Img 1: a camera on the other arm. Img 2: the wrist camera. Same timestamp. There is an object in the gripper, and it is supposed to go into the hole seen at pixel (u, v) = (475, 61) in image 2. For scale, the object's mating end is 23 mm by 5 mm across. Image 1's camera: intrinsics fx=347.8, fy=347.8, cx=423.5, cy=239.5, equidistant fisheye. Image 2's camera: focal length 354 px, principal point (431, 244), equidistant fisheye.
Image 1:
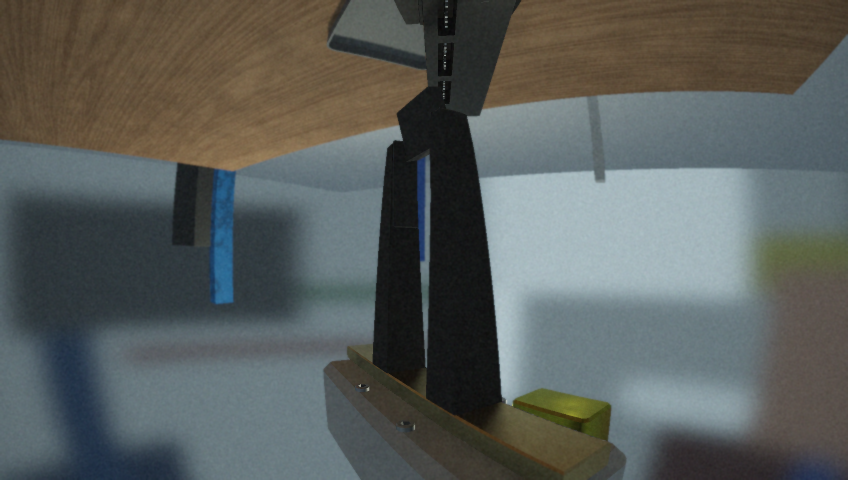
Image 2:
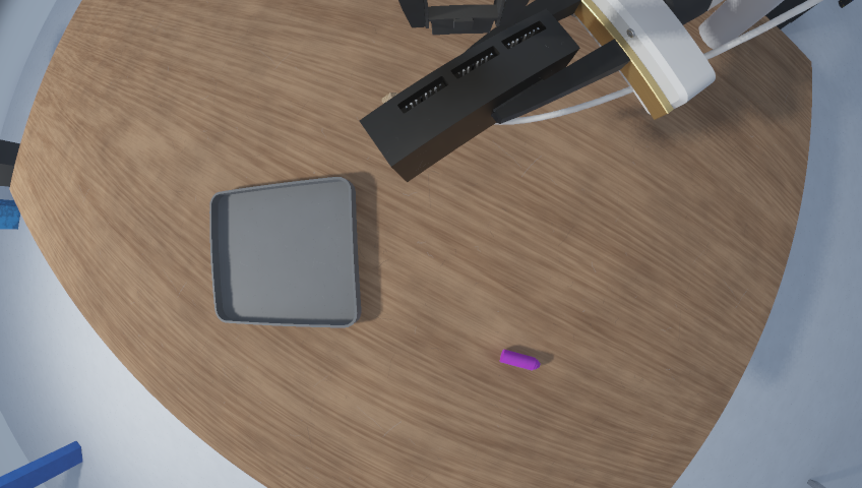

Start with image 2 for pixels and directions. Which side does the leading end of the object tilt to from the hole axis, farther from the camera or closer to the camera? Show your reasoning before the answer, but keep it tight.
Leading end at (460, 28)
10 mm back along its center line: (461, 19)
If it were straight, that would be at (461, 15)
The difference has a component of 4.0 px closer to the camera
At about 2.08 px/mm, that's 4.0 / 2.08 = 1.9 mm
Its tail end leans asin(1.9 / 10) = 11° that way, so its leading end points farther from the camera
=> farther

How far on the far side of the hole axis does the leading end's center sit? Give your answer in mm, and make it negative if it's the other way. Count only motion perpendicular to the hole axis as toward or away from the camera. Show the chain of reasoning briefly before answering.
Image 2: leading end at (460, 28), hole at (475, 61)
Image 1: leading end at (416, 100), hole at (445, 60)
Let g be the gap along the axis, d the offset away from image 2's camera, and s the offset to the right in image 2
s ≈ -7.5 mm
In image 2 it looks 13.0 mm out along the axis: 0.45 g + 0.89 d + 0.05 s = 13.0
In image 1 it looks 12.5 mm out along the axis: 0.86 g - 0.36 d - 0.36 s = 12.5
Solving: g = 14.6 mm, d = 7.6 mm
=> +7.6

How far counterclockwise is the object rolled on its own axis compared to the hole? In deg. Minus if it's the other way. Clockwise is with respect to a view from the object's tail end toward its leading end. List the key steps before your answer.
Across its leading end, its midline runs from (431, 29) to (489, 27)
Matched to the hole, that would run from (437, 43) to (483, 15)
So it's rolled about 31° clockwise
=> -31
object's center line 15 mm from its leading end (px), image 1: (427, 141)
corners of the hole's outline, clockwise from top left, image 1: (437, 43), (454, 42), (451, 75), (437, 76)
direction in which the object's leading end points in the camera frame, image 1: [-0.23, -0.97, -0.06]
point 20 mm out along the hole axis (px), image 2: (479, 39)
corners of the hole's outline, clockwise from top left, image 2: (450, 70), (493, 45), (500, 53), (457, 79)
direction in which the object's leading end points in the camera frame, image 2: [0.03, -0.25, 0.97]
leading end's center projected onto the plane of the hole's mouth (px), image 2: (459, 45)
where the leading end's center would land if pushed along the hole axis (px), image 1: (414, 63)

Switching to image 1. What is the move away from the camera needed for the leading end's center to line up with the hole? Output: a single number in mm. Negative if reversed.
-0.5
